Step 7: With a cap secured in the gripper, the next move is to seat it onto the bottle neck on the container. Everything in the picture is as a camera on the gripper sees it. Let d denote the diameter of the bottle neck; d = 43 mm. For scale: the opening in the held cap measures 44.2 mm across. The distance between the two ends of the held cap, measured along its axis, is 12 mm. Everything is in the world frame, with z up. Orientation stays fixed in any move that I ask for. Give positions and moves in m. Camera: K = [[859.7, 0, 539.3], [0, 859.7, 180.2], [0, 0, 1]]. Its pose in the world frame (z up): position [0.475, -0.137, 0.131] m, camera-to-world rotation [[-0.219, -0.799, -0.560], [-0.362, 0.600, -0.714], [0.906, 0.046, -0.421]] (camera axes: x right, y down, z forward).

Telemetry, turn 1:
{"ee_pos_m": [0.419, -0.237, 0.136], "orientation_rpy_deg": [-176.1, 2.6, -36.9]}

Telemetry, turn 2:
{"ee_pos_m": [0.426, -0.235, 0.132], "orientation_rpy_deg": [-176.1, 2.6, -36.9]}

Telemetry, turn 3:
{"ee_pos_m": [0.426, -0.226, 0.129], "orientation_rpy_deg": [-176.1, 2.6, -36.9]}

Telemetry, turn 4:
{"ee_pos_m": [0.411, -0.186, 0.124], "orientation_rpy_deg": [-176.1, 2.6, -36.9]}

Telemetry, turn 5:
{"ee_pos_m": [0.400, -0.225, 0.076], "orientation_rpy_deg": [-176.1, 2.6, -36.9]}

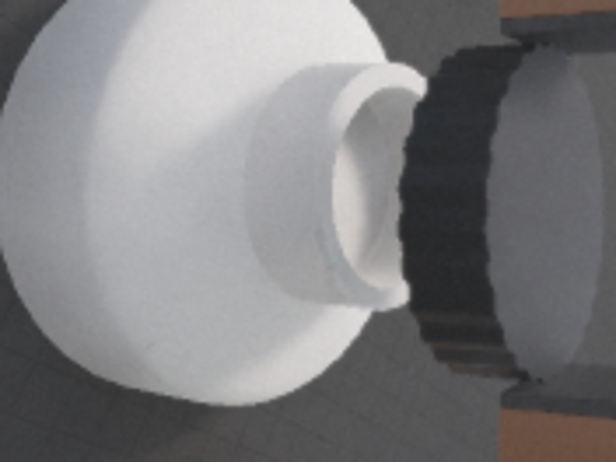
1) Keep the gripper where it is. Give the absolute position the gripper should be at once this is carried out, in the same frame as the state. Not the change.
[0.400, -0.225, 0.076]
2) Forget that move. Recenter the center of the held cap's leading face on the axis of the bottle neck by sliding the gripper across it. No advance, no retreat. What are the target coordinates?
[0.396, -0.234, 0.076]
